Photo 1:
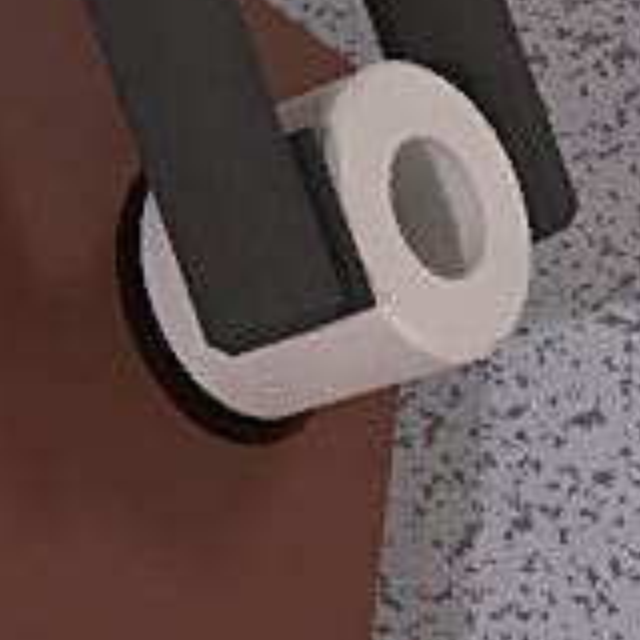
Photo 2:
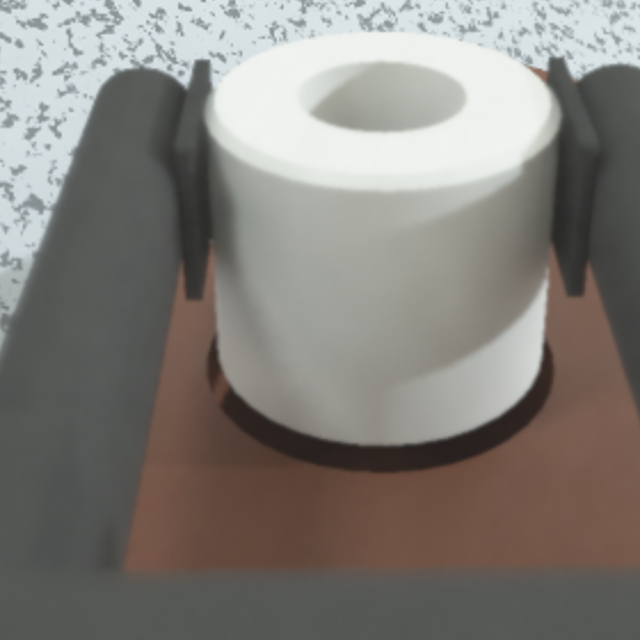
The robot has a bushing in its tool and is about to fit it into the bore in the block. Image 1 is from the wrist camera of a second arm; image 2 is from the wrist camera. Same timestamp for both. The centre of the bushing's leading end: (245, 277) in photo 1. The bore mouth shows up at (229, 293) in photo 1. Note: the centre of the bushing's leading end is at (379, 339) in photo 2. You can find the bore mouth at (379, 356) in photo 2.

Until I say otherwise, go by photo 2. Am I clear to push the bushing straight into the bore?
Yes. It's lined up and straight, so slide it straight in.
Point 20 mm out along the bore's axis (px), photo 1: (381, 238)
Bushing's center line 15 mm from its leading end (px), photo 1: (358, 236)
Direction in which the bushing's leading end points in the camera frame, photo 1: [-0.62, 0.22, 0.75]
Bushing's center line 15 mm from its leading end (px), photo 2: (381, 197)
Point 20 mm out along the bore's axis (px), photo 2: (381, 167)
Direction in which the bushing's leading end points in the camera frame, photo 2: [0.00, 0.88, 0.47]
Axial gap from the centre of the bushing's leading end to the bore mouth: 2.6 mm
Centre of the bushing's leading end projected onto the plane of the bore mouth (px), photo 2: (379, 362)
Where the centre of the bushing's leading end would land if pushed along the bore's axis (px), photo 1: (227, 283)
